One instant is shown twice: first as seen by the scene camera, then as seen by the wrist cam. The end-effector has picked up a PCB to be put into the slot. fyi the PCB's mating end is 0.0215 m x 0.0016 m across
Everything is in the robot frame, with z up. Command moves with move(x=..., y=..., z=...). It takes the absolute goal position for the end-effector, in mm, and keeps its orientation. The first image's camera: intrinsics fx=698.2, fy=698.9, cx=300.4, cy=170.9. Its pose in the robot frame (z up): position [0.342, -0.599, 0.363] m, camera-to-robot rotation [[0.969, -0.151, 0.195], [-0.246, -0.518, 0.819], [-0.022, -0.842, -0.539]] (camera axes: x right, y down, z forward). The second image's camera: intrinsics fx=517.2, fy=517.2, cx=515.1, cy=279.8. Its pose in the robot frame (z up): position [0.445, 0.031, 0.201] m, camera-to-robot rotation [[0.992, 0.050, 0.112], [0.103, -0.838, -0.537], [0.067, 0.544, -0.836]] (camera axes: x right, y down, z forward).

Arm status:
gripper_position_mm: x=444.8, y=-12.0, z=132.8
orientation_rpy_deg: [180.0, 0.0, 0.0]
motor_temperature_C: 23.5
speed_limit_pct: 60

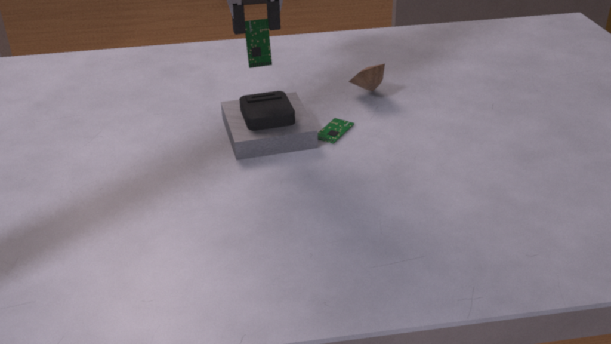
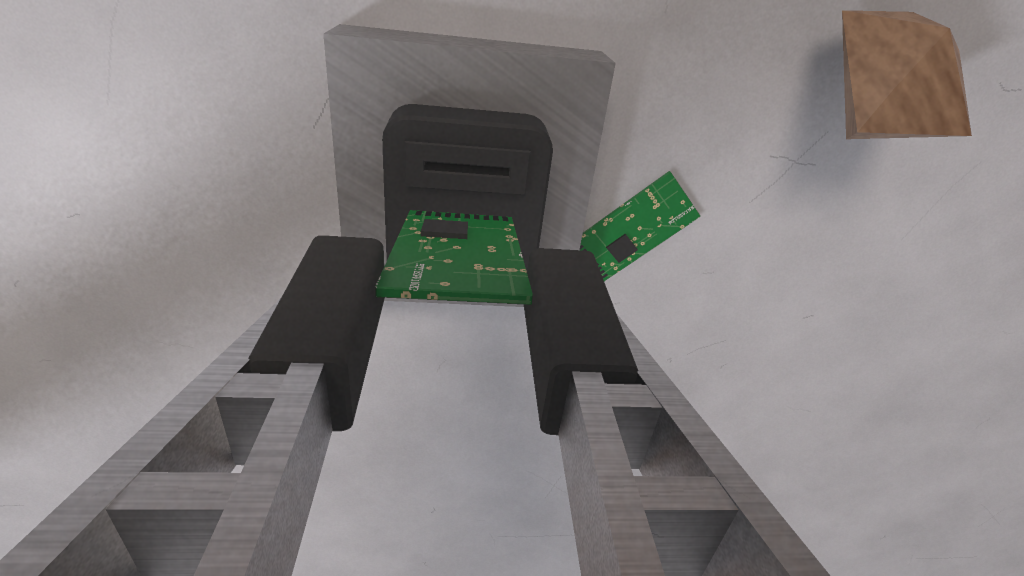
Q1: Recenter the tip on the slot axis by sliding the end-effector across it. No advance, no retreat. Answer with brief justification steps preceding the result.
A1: Now at x=444.8, y=-12.0, z=132.8
Move by x=1.0, y=-0.6, z=0.0
x: 444.8 + 1.0 = 445.8
y: -12.0 - 0.6 = -12.6
z: 132.8 + 0.0 = 132.8
=> move(x=445.8, y=-12.6, z=132.8)

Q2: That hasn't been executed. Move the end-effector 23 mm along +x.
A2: move(x=467.8, y=-12.0, z=132.8)
